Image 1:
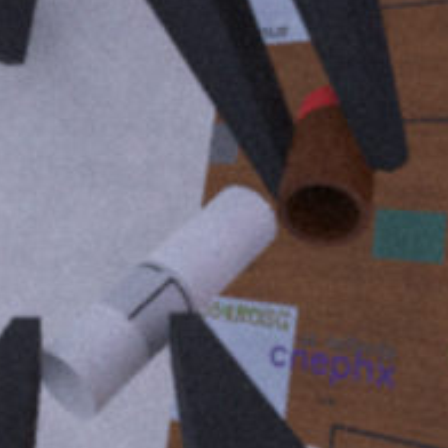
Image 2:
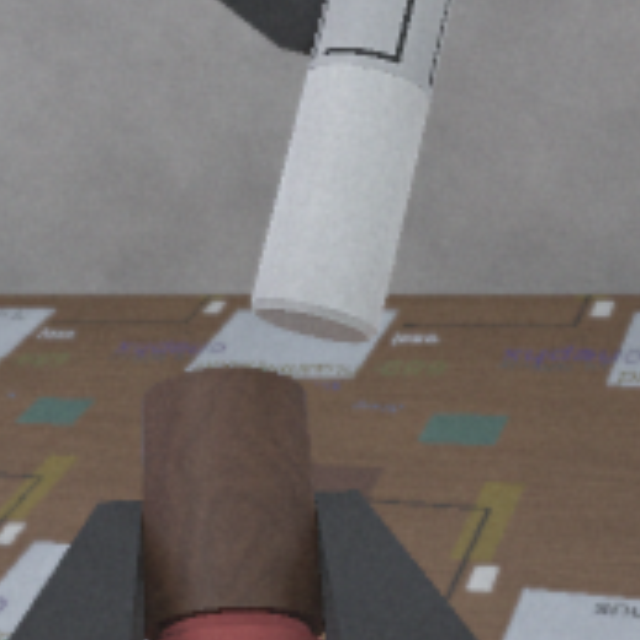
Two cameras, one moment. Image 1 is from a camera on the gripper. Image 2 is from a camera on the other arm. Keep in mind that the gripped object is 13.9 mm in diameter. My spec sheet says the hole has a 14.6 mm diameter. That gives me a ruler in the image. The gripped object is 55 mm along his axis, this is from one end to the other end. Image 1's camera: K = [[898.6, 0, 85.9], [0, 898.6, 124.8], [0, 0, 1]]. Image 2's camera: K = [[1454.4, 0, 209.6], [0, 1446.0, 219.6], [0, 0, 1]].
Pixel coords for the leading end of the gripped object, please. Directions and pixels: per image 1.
[249, 213]
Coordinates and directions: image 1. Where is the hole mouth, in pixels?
[322, 212]
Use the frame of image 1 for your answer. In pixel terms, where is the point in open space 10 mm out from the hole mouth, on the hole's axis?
[316, 246]
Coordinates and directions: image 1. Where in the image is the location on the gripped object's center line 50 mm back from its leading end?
[84, 368]
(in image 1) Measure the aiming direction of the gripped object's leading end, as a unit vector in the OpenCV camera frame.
[0.67, -0.47, 0.57]
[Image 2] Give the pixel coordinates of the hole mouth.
[223, 402]
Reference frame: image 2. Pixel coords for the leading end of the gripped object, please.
[311, 326]
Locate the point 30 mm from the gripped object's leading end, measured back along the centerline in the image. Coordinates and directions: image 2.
[372, 69]
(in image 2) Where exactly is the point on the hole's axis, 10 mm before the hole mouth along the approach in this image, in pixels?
[220, 322]
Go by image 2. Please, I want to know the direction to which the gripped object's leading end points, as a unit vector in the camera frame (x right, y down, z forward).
[-0.24, 0.94, -0.24]
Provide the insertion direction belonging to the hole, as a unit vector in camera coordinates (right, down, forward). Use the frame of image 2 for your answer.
[0.04, 0.85, -0.52]
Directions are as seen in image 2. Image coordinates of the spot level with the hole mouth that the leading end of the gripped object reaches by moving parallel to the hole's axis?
[314, 359]
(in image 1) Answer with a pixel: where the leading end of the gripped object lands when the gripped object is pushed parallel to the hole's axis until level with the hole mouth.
[253, 201]
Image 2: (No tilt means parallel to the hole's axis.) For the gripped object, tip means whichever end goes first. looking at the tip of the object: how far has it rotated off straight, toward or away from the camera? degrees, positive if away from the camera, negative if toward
+16°
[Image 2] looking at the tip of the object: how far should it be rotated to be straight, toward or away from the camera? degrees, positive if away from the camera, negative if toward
-16°
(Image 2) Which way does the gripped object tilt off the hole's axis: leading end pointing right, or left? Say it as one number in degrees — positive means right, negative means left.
-17
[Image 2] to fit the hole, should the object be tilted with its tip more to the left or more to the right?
right
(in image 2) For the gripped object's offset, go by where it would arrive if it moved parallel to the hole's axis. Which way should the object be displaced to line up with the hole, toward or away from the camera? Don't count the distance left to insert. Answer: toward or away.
away
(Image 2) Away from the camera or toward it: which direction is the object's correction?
Away from the camera.
